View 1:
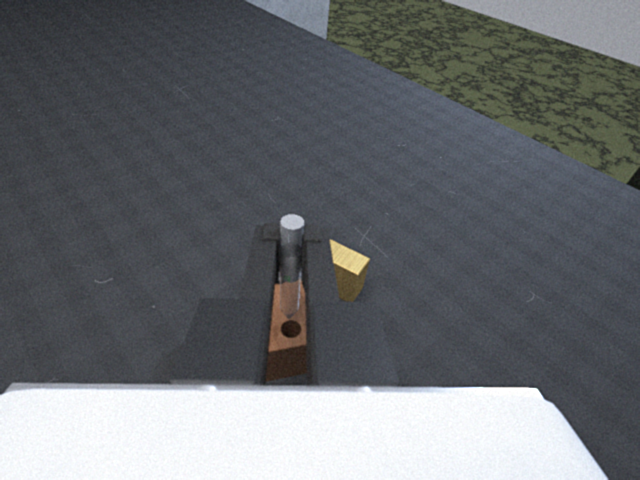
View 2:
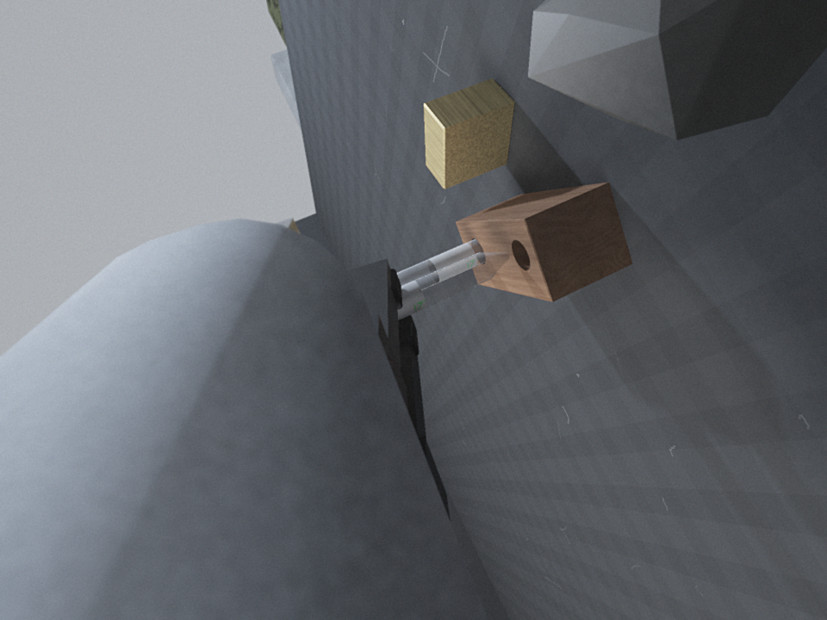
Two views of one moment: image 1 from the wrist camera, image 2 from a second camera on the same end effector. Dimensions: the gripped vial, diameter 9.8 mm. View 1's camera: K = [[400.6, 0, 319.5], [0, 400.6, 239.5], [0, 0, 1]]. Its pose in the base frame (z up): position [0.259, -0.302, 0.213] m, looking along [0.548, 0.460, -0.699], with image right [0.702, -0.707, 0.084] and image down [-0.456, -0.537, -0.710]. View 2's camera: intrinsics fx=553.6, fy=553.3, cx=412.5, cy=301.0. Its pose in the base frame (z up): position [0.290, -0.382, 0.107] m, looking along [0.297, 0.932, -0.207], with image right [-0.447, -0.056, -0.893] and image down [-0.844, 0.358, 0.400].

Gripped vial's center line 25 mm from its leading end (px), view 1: (290, 286)
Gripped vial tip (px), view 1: (288, 317)

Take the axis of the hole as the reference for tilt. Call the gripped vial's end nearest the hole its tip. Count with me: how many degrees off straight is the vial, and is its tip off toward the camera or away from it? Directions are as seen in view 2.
2 degrees, toward the camera.

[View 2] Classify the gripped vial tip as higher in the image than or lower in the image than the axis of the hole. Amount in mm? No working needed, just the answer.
1.6 mm higher
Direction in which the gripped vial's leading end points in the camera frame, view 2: [0.90, -0.40, 0.17]
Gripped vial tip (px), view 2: (507, 256)
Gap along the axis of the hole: 1.7 mm
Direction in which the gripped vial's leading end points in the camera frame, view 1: [-0.07, 0.73, 0.67]
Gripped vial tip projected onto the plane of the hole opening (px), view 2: (512, 254)
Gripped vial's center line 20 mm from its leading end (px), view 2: (455, 278)

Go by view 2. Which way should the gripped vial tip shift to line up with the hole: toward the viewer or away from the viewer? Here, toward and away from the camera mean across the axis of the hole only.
Toward

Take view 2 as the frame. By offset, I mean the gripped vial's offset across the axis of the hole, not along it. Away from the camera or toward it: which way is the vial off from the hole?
away
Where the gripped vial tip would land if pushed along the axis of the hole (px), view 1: (288, 318)
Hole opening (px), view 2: (520, 255)
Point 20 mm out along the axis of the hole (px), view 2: (467, 279)
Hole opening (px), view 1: (290, 328)
